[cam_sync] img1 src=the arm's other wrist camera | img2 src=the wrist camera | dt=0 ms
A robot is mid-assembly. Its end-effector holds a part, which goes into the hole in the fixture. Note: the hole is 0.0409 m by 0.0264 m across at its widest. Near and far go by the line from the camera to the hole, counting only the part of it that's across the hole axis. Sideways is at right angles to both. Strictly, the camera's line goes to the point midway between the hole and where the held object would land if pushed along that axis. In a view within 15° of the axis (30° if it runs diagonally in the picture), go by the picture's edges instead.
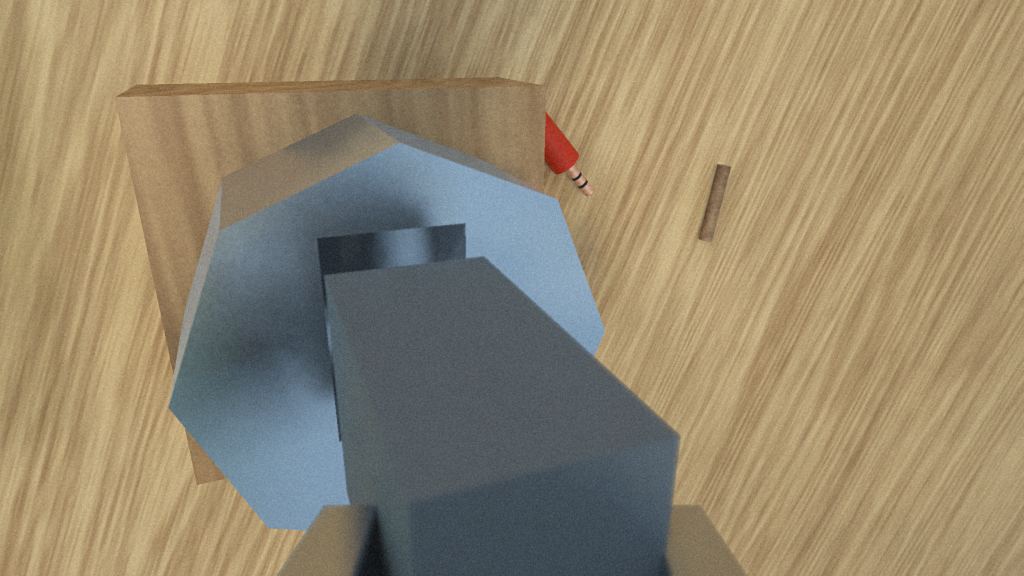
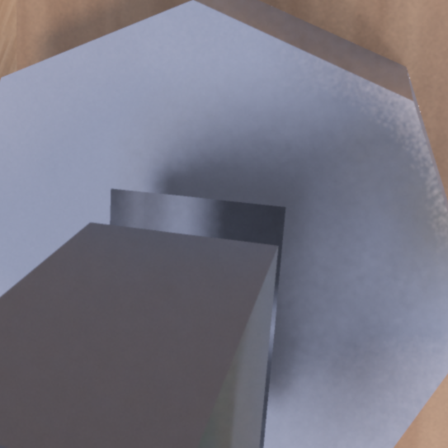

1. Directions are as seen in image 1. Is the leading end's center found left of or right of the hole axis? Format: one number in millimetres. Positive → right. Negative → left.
-2
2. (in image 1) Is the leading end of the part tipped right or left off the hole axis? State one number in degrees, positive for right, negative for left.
0
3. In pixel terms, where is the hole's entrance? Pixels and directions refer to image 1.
(400, 335)
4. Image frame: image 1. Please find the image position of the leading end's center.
(413, 377)
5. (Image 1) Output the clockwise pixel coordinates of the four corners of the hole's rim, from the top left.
(316, 238), (465, 223), (469, 414), (339, 441)
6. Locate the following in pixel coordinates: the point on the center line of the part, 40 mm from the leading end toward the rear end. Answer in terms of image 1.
(499, 543)
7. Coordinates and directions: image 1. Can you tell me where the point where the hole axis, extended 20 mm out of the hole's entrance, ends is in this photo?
(428, 385)
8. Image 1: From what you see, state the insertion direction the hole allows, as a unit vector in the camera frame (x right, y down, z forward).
[-0.37, -0.34, 0.86]
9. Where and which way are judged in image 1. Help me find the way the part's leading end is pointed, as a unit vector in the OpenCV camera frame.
[-0.37, -0.35, 0.86]
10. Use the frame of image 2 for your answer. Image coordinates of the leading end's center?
(172, 369)
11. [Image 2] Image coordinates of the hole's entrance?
(187, 322)
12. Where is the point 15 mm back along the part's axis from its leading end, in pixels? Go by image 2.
(142, 423)
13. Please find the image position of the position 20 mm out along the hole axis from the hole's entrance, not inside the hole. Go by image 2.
(154, 380)
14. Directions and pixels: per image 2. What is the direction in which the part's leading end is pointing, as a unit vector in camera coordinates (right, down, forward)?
[0.37, -0.26, 0.89]
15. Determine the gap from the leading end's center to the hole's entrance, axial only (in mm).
16 mm
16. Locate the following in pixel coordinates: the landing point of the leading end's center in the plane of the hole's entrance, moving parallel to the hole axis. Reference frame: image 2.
(197, 323)
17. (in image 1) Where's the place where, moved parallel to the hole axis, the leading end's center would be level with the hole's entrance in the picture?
(392, 337)
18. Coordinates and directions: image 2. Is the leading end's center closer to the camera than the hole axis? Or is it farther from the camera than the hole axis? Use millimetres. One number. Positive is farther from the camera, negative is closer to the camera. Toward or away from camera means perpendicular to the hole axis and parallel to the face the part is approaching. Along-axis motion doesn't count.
-1
